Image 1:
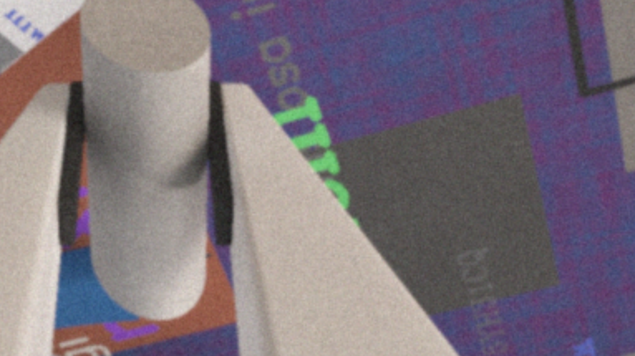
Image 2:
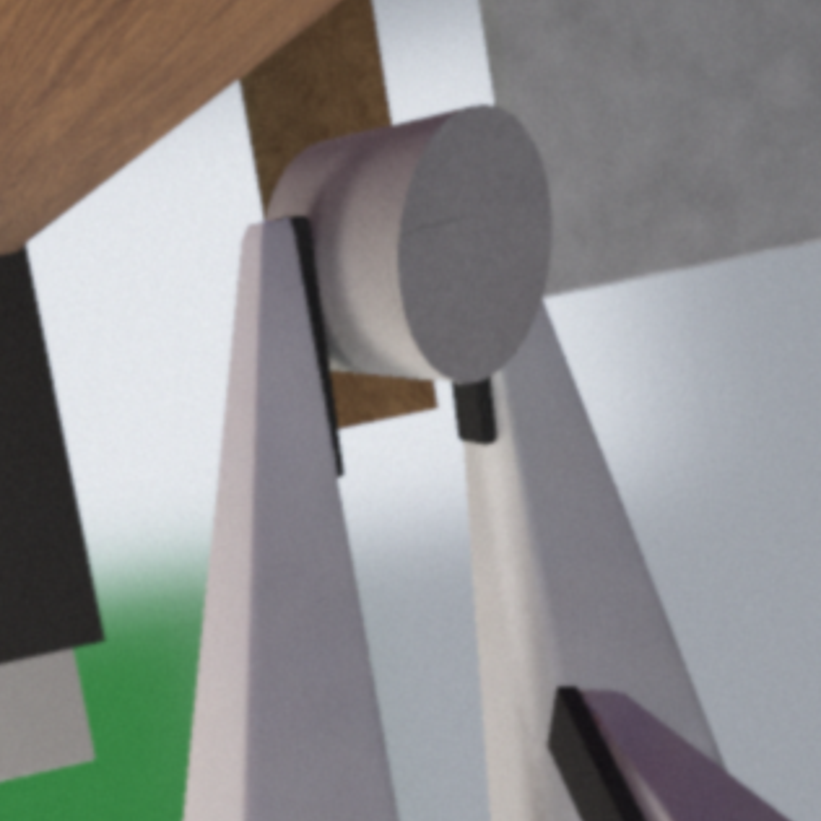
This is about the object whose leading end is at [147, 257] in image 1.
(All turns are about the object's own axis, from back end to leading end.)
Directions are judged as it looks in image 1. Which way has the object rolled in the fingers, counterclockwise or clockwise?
counterclockwise
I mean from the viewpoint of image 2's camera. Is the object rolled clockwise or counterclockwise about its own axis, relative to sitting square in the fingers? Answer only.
clockwise
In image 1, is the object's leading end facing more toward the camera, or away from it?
away
